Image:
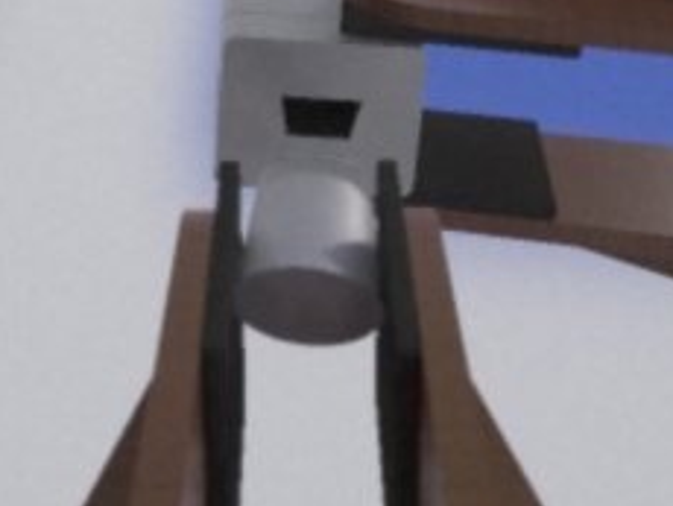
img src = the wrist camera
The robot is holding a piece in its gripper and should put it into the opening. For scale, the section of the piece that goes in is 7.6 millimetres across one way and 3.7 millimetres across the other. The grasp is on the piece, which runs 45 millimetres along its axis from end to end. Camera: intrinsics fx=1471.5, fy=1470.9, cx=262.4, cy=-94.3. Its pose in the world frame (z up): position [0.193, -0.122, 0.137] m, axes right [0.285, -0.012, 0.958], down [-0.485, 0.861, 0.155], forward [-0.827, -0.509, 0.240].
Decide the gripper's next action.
Tilt the piece's rear end 2° right and 16° farther from the camera, pivoting on its leading end. Move the piece 0.0011 m right and 0.0018 m closer to the camera. Then push it straight in.
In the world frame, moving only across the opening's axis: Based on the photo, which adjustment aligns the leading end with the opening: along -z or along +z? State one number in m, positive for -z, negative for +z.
-0.0004
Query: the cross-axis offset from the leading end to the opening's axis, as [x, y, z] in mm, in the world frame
[1.6, -1.3, 0.4]
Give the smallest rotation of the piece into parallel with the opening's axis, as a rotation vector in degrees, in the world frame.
[7, -3, 14]
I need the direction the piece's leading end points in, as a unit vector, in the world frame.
[-0.80, -0.53, 0.28]
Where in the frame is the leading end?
(315, 172)
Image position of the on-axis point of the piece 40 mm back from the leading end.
(308, 287)
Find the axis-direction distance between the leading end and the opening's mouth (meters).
0.0087 m
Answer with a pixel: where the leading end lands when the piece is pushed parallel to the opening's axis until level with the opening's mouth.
(311, 134)
